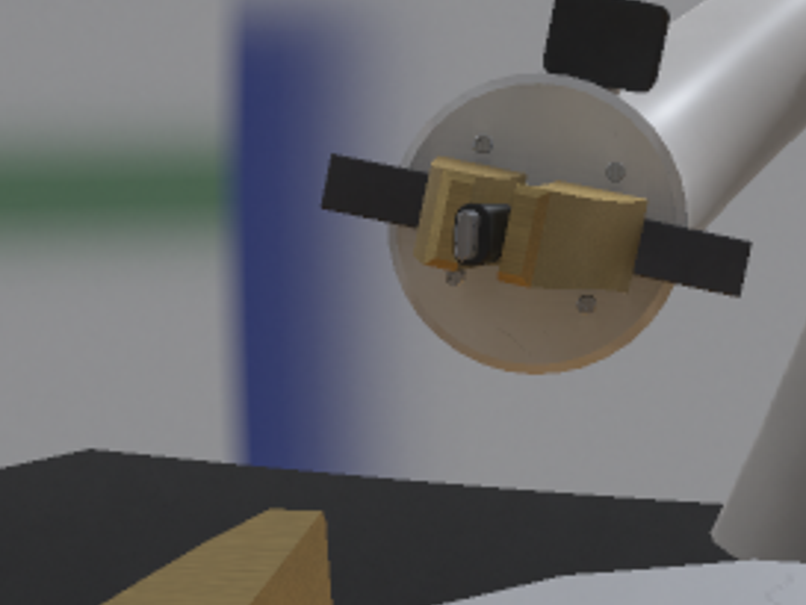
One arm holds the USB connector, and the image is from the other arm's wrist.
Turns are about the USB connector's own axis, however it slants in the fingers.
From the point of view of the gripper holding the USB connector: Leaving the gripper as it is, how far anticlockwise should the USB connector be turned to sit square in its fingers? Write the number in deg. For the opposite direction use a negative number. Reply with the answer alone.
8
